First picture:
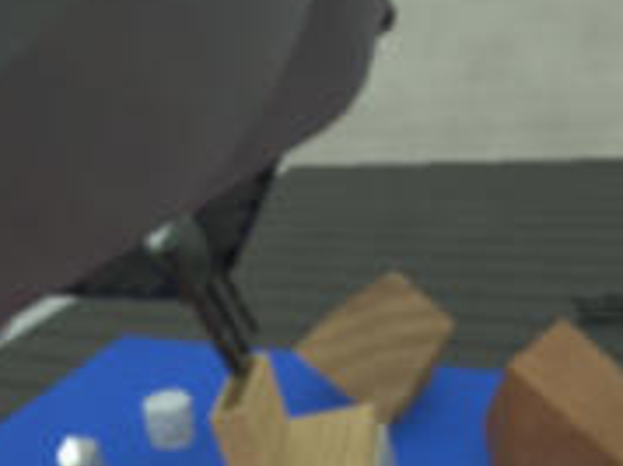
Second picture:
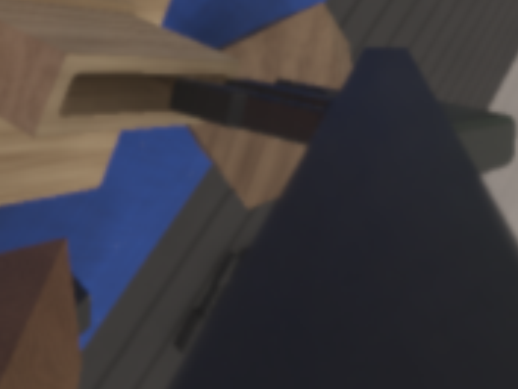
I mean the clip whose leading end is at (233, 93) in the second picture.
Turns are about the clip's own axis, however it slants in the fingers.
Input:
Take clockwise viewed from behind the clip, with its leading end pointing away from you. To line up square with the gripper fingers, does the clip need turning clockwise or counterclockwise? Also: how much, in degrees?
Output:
counterclockwise, 19 deg
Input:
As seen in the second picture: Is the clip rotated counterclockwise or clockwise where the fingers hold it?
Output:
clockwise
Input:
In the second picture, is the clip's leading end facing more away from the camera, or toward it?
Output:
away
